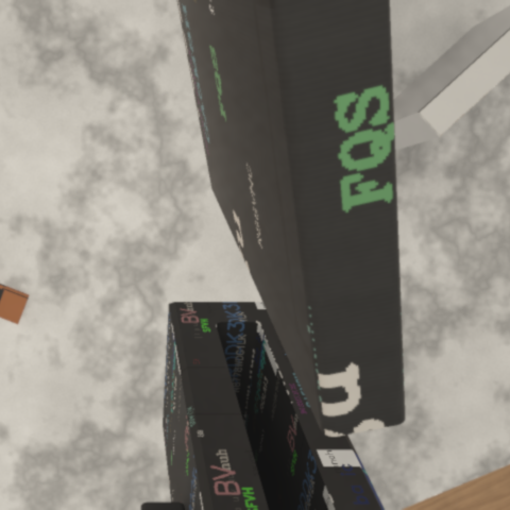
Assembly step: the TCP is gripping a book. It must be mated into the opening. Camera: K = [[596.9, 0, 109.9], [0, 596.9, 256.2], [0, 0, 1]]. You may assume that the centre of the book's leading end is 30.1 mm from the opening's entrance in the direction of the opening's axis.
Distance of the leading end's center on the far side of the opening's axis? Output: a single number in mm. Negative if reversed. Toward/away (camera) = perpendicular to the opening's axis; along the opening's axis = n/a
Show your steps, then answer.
Leading end at (274, 264), opening at (283, 456)
Gap along the axis ≈ 30.1 mm
Pushed straight in, it lands at (257, 390)
Its miss has a component of 58.5 px further from the camera
Scale that way ≈ 3.37 px/mm
Offset = 58.5 / 3.37 = 17.4 mm
So: 17.4

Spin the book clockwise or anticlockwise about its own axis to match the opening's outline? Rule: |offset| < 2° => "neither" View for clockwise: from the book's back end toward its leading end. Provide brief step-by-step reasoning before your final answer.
Across its leading end, its midline runs from (250, 269) to (299, 258)
Matched to the opening, that would run from (250, 269) to (299, 258)
So it's rolled about 0°
So: neither

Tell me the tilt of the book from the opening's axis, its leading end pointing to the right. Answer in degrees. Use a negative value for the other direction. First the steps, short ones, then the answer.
Leading end at (274, 264)
30 mm back along its center line: (252, 109)
If it were straight, that would be at (297, 103)
The difference has a component of 42.7 px to the left
At about 6.18 px/mm, that's 42.7 / 6.18 = 6.9 mm
Its back end leans asin(6.9 / 30) = 13° that way, so its leading end points to the right
So: 13

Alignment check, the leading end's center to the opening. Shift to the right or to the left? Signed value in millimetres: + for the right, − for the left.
6.8
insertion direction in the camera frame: [0.00, 0.89, 0.45]
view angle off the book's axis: 60°
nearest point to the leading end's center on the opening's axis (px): (308, 317)
